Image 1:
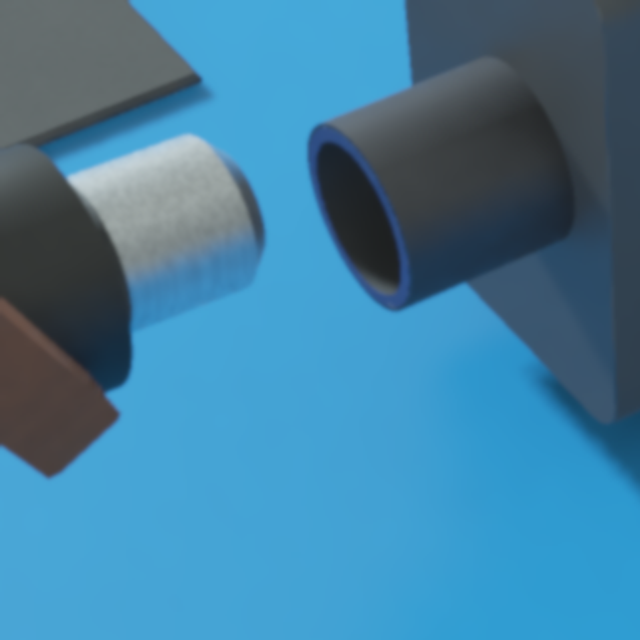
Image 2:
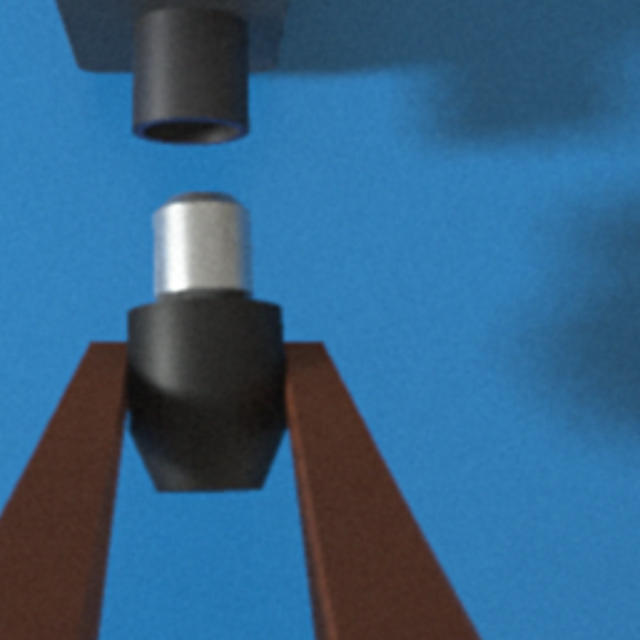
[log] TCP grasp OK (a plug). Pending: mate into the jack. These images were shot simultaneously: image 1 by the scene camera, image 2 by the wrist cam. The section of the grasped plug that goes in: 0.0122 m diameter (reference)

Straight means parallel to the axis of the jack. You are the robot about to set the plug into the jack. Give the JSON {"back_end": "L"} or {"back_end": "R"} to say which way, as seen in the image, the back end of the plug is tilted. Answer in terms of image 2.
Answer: {"back_end": "R"}

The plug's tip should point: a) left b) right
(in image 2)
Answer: b

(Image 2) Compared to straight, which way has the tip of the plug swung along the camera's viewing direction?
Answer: Away from the camera

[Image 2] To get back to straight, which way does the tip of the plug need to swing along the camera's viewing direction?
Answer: Toward the camera

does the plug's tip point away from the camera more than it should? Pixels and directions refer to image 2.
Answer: yes

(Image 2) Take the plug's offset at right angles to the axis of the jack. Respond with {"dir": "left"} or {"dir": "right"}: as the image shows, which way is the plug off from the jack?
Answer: {"dir": "right"}

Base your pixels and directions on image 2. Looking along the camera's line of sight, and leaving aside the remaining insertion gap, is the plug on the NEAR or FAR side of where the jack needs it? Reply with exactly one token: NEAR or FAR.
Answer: NEAR
